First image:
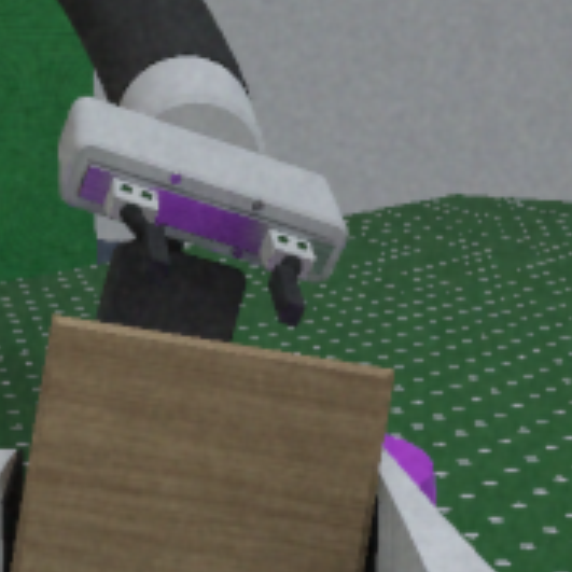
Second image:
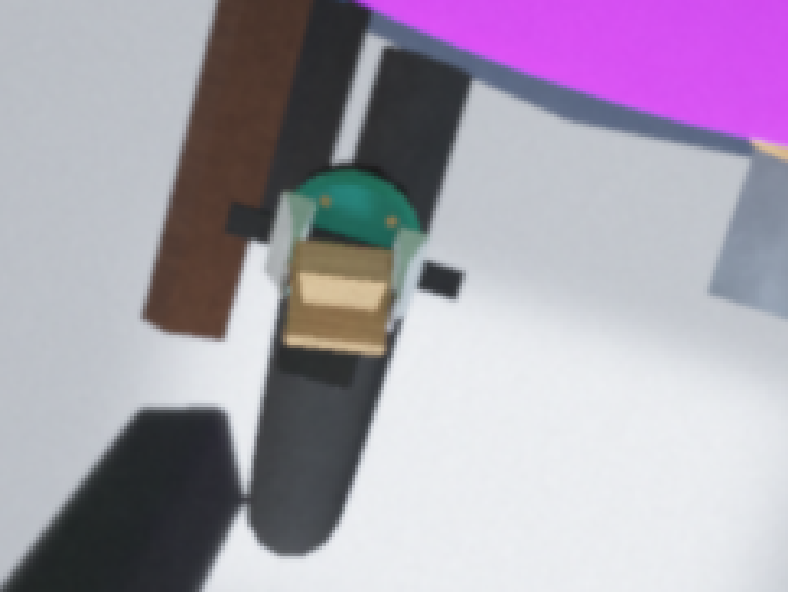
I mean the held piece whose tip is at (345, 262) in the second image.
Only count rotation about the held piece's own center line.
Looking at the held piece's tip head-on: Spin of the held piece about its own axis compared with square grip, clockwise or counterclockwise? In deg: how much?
Counterclockwise, 9.4°
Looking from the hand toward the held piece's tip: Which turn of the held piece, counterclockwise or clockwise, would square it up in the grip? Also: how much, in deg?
Counterclockwise, 9.4°
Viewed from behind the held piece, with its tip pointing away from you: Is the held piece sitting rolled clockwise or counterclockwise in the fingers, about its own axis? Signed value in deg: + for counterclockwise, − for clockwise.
-9.4
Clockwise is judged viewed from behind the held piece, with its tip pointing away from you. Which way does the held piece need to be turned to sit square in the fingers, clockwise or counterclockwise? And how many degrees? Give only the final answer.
Counterclockwise, 9.4°
